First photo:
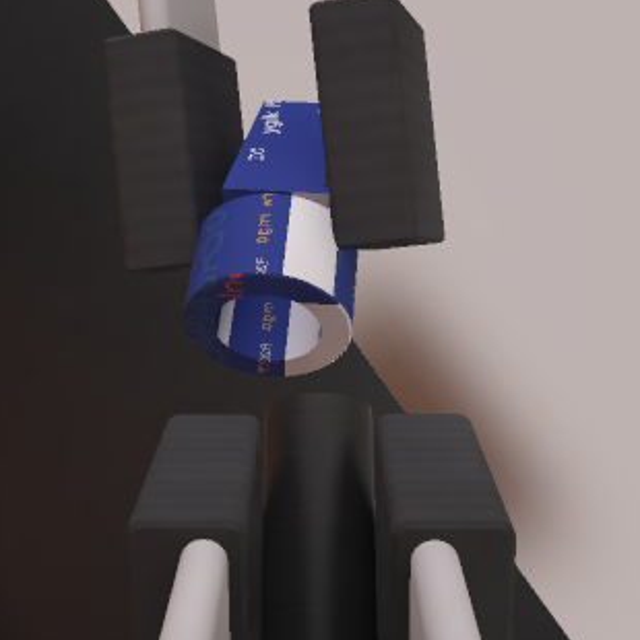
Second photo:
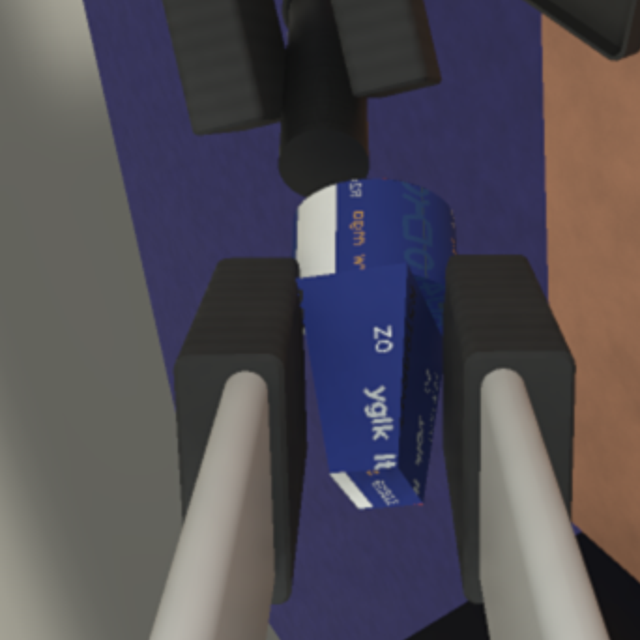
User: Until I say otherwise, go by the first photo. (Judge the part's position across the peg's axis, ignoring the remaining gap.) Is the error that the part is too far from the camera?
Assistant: Yes

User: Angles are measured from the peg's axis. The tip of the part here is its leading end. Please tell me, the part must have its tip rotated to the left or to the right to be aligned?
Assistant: To the right.

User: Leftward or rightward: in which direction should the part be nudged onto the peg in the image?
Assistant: Rightward

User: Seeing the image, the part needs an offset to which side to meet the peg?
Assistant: The right

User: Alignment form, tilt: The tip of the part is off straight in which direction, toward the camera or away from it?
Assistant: The tip is off straight by 15° toward the camera.

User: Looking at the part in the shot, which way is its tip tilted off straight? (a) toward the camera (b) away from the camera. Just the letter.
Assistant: a
